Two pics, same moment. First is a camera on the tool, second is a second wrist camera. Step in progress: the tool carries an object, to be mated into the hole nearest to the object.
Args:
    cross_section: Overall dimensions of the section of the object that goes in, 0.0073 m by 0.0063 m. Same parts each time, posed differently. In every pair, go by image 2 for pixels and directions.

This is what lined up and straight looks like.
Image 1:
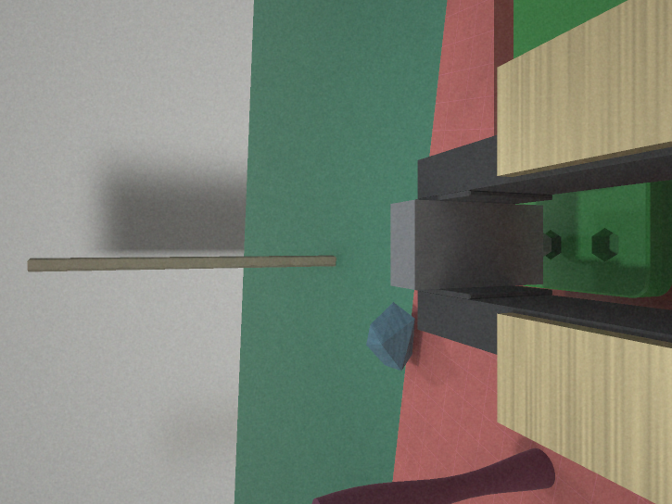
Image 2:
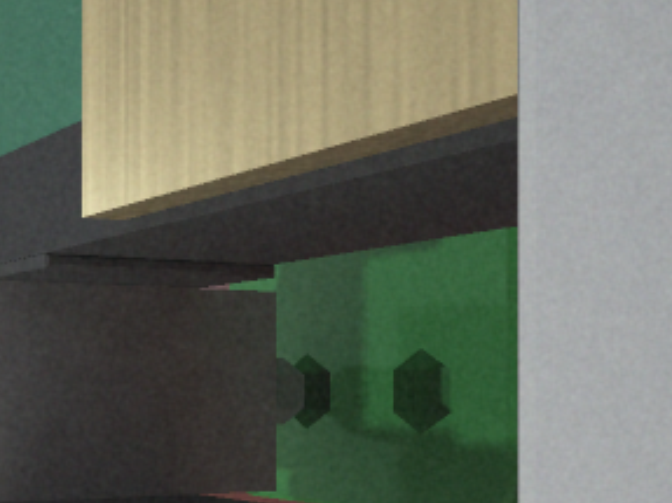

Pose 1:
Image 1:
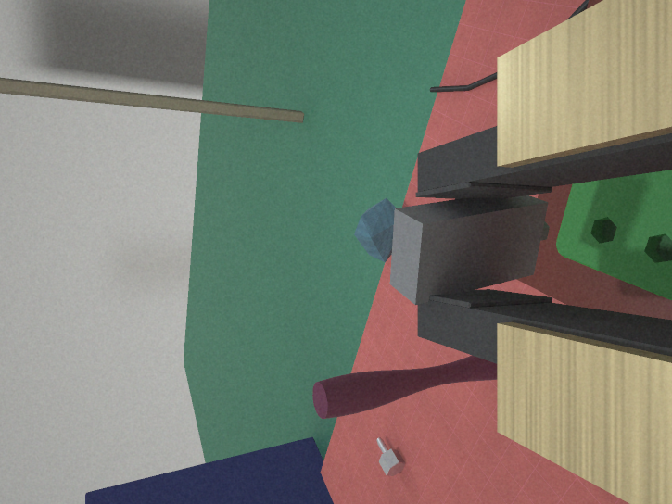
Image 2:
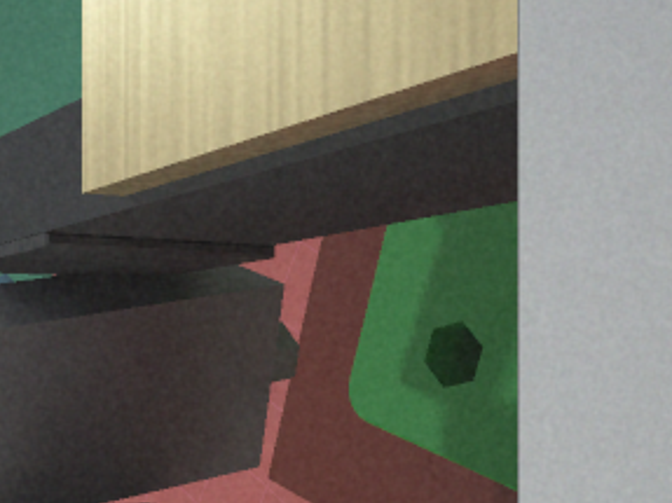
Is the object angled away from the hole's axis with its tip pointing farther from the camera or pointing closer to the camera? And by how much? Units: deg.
Closer, 3 degrees

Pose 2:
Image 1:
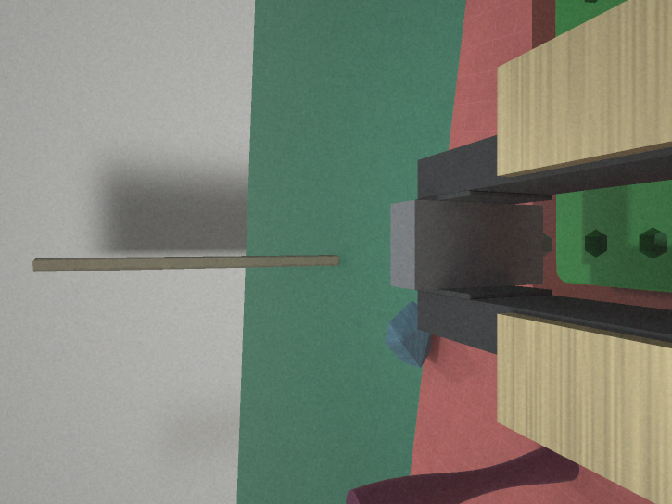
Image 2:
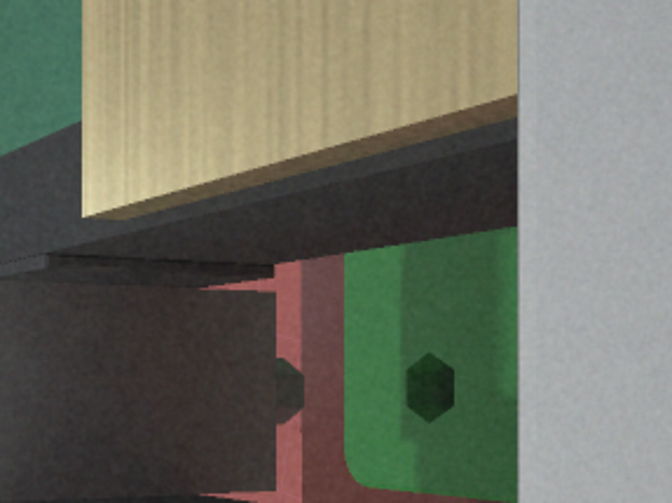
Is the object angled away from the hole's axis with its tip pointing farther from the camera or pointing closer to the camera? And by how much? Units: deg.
0 degrees
